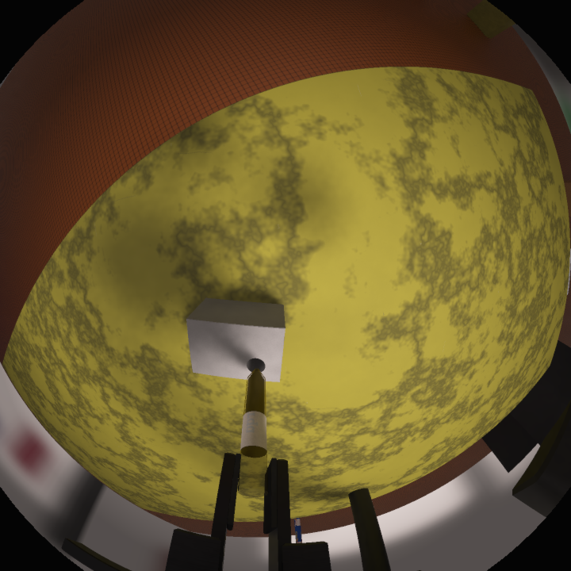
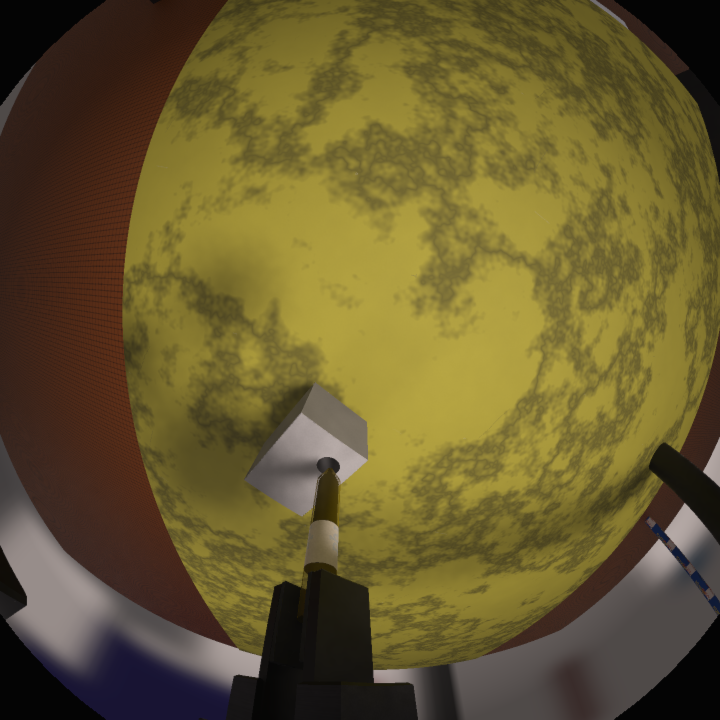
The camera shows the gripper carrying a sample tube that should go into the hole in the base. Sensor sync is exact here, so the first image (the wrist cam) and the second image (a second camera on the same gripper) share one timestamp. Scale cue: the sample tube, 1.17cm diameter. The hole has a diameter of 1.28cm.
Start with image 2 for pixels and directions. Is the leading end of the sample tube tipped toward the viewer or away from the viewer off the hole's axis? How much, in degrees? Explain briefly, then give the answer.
If it were straight, the sample tube would be seen about 40° from end-on
It's seen about 38° from end-on
Its back end leans 40 - 38 = 2° toward the viewer, so its leading end points away from the viewer
Answer: 2° away
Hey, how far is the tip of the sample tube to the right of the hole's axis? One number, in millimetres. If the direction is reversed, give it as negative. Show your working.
Leading end at [330, 469], hole at [328, 466]
Gap along the axis ≈ 3.2 mm
Pushed straight in, it lands at [330, 466]
Its miss has a component of 2.4 px to the right
Scale that way ≈ 1.86 px/mm
Offset = 2.4 / 1.86 = 1.3 mm
Answer: 1.3
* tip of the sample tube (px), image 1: [256, 369]
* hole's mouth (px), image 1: [255, 365]
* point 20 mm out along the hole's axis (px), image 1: [253, 385]
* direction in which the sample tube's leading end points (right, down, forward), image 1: [-0.08, -0.28, 0.96]
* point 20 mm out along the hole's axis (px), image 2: [323, 491]
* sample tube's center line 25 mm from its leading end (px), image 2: [326, 501]
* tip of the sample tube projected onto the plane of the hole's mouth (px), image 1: [257, 367]
